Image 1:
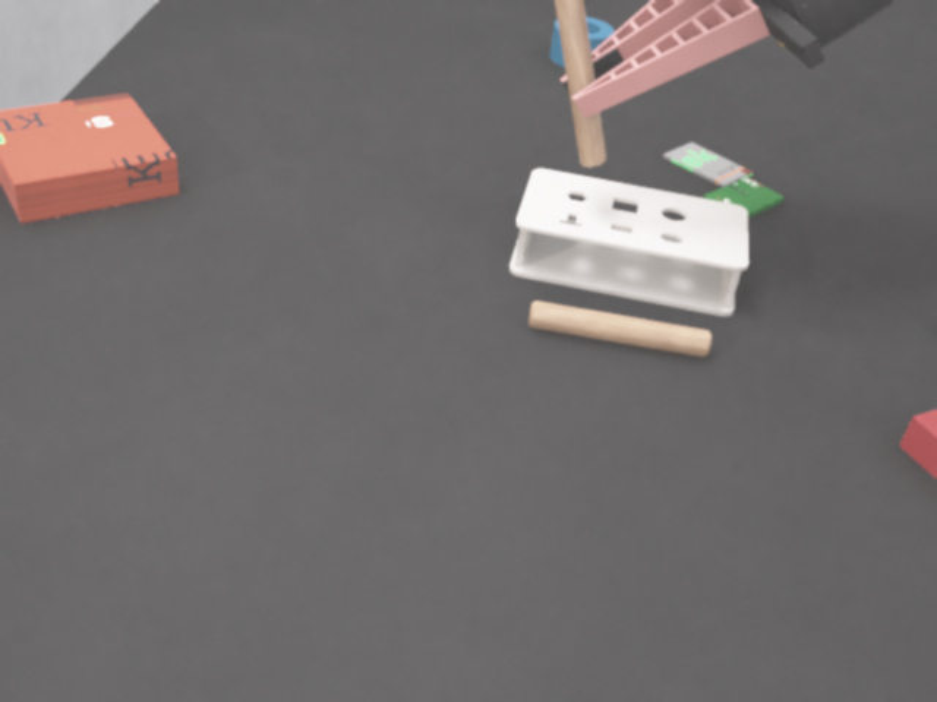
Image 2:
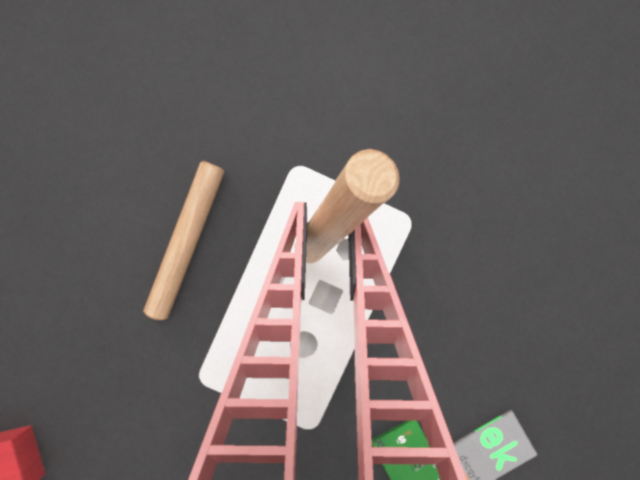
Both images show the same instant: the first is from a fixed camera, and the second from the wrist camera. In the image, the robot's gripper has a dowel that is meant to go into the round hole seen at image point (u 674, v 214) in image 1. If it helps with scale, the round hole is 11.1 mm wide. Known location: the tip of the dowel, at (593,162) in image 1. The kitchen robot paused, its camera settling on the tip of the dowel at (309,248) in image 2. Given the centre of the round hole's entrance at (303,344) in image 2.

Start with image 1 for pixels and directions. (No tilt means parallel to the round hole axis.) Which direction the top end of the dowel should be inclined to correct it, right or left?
It should be inclined to the right.
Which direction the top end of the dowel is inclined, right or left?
It is inclined to the left.
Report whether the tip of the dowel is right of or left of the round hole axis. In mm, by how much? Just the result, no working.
left, 37.3 mm
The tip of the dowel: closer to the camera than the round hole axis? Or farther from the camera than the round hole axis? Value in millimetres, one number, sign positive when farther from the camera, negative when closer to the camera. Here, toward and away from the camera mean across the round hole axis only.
-15.7
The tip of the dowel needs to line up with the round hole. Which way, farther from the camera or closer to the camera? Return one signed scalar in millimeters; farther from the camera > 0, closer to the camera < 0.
+15.7
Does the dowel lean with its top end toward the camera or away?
away
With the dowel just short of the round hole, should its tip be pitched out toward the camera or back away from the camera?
Back away from the camera
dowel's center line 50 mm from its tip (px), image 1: (575,42)
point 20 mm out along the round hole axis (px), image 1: (684,173)
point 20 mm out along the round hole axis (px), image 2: (302,360)
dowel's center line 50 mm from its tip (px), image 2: (346,206)
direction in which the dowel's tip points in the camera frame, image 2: [-0.20, 0.19, 0.96]
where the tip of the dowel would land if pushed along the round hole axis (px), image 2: (310,244)
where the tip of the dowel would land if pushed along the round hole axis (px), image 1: (583,214)
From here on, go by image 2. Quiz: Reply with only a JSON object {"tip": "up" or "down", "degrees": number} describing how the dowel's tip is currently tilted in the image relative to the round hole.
{"tip": "down", "degrees": 15}
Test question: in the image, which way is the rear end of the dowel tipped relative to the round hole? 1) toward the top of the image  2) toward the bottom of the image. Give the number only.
1
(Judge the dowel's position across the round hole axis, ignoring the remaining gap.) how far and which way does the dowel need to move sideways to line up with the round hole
2.6 mm left
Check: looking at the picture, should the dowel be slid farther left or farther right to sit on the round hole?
Farther left
